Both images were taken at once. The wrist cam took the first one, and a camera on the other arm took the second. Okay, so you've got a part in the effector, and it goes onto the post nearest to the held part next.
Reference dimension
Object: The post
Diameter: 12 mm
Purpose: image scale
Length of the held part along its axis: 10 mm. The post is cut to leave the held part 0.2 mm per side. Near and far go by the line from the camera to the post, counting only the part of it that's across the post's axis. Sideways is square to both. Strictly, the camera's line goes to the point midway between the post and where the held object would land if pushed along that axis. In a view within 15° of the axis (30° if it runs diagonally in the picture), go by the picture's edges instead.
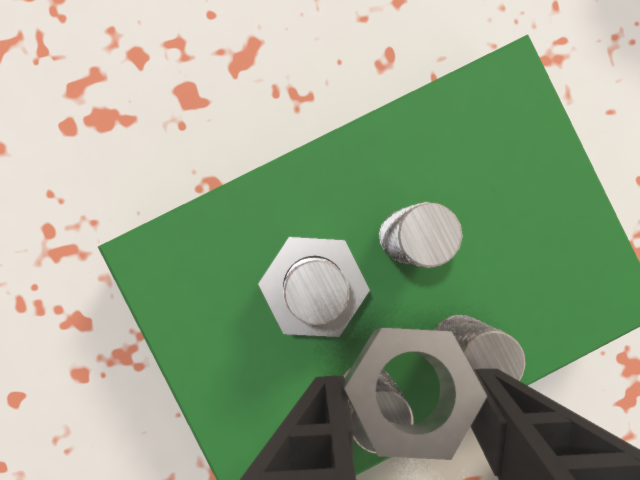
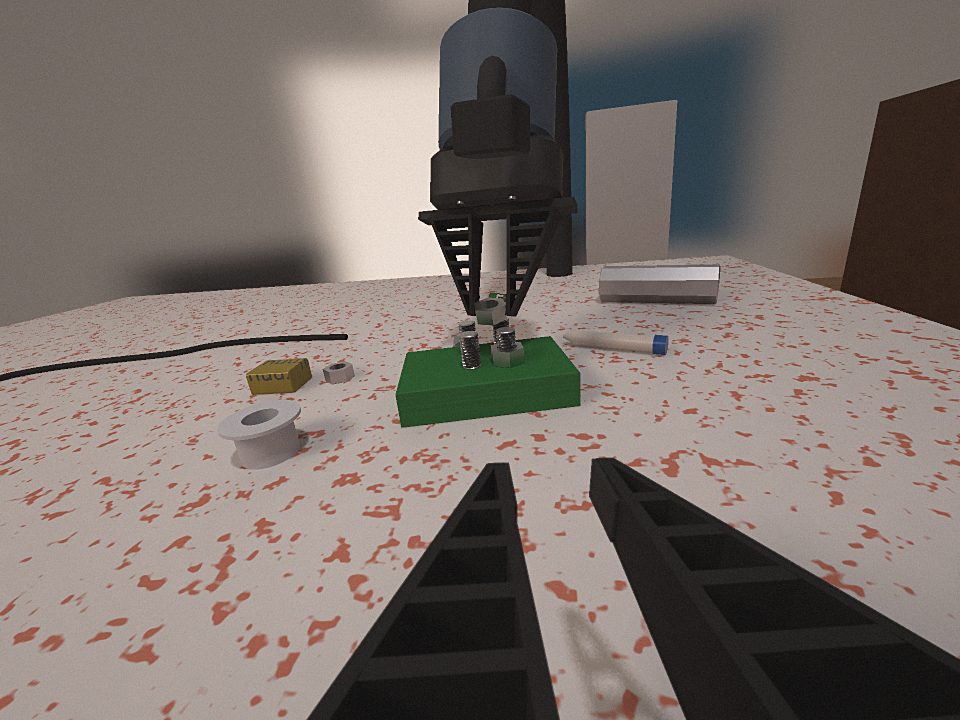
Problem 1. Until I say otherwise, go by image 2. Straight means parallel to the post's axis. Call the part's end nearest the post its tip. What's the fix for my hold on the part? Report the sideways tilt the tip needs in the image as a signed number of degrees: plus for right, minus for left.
-3°

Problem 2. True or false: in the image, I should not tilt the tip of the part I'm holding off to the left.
False

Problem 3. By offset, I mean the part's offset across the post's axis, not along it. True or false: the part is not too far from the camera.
True

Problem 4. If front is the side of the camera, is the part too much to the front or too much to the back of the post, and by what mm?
Too much to the front, 5 mm.

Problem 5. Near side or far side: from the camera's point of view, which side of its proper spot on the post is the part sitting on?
Near side

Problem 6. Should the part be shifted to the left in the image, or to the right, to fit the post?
It should be shifted to the right.

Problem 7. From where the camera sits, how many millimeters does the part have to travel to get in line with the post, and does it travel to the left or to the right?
6 mm, to the right

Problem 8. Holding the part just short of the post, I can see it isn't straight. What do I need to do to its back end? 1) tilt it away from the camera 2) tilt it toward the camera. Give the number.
1

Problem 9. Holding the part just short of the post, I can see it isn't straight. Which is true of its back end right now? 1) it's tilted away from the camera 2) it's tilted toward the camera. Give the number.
2

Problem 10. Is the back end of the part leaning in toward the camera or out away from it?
toward
